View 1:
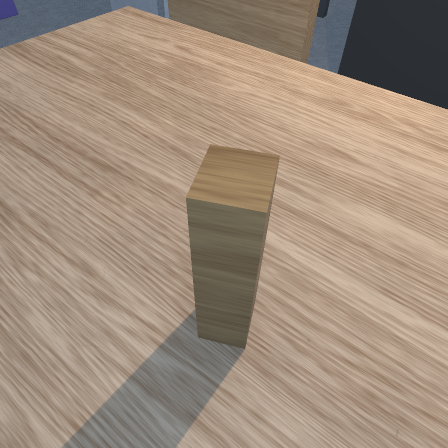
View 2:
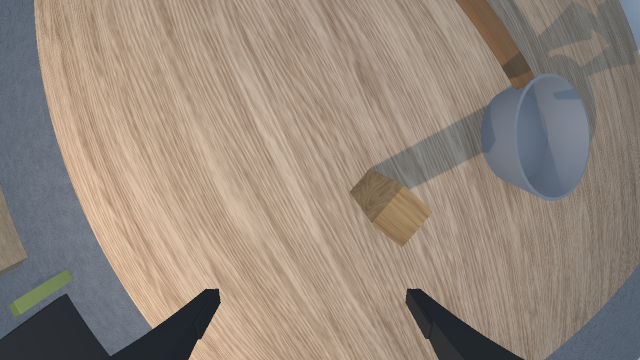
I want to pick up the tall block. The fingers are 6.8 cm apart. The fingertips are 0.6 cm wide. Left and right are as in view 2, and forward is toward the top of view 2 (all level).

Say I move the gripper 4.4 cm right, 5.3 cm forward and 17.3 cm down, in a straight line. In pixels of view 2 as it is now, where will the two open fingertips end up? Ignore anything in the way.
(323, 142) and (395, 144)

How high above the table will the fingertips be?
1.7 cm

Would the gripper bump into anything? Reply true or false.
true
